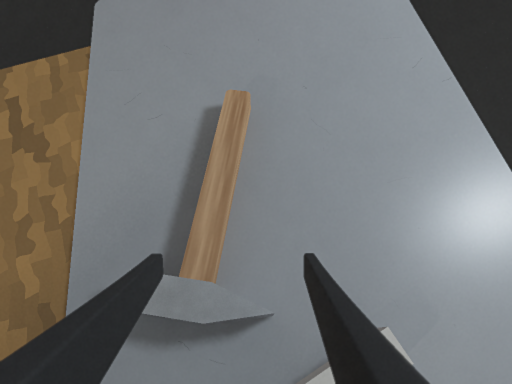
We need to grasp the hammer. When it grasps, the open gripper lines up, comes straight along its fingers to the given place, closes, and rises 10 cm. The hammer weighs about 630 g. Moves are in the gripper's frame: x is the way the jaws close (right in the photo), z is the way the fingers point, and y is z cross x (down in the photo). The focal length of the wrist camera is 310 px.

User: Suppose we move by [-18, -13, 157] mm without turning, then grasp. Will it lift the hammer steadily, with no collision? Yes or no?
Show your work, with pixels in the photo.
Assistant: Open fingertips: [193, 183] and [259, 183]
Their height above the table: 11 mm
Way in: clear.
The fingers overlap it by 17 mm from their tips.
Width at the pads: 29 mm
Once gripped, the pads press on it about 15° from head-on.
Weight: about 630 g
Center of mass: [191, 285]
That's more twist than the pads can resist.
Answer: No

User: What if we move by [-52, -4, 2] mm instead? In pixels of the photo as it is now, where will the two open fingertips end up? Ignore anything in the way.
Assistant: [44, 253] and [183, 253]

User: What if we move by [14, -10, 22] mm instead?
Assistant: [203, 227] and [324, 227]

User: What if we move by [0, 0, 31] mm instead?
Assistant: [180, 241] and [294, 241]

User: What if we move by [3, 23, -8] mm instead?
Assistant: [168, 324] and [312, 325]

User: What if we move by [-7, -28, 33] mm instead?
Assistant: [166, 188] and [282, 188]

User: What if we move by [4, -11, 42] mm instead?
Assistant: [191, 216] and [300, 216]

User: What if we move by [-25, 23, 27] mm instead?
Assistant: [133, 285] and [247, 285]

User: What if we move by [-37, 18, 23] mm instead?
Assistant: [105, 279] and [223, 279]
